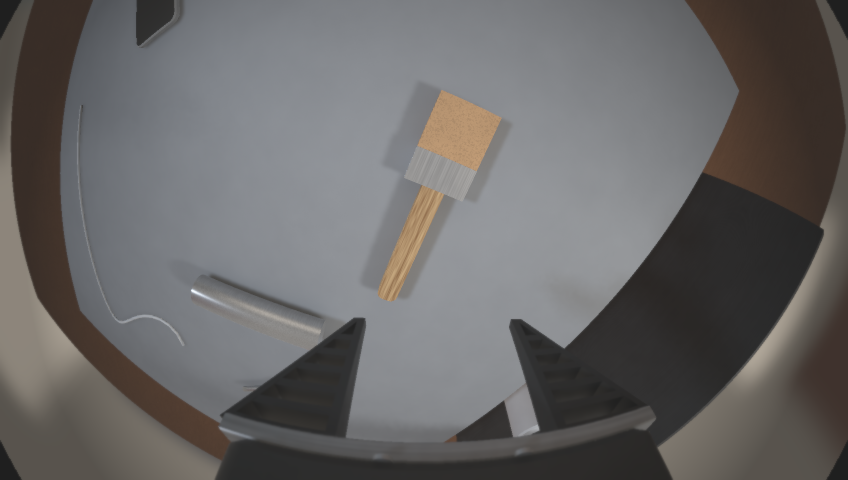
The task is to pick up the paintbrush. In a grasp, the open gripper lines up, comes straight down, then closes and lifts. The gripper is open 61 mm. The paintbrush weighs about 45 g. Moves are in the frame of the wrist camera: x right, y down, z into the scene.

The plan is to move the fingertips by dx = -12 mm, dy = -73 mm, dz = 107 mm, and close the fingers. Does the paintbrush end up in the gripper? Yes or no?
No

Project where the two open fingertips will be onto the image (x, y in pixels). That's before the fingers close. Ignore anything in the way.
[377, 189] and [455, 192]
